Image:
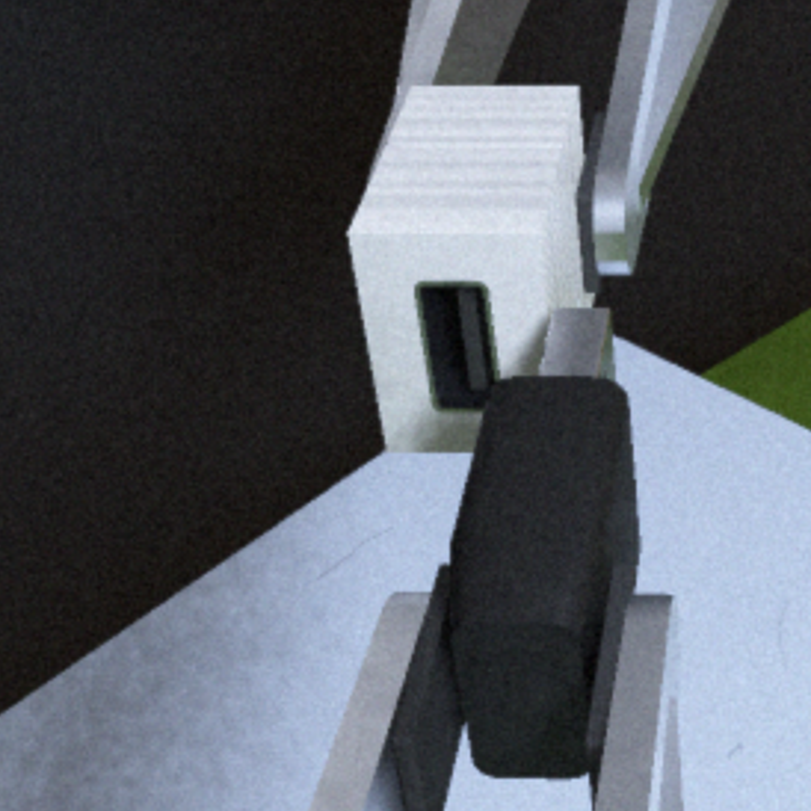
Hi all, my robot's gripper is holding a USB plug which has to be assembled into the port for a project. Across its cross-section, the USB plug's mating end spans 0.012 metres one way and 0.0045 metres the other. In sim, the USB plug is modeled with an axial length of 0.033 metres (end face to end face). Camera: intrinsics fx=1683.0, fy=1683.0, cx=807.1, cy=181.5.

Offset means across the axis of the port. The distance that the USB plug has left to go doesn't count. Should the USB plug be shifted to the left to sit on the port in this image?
Yes
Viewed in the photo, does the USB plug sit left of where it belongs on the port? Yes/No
No
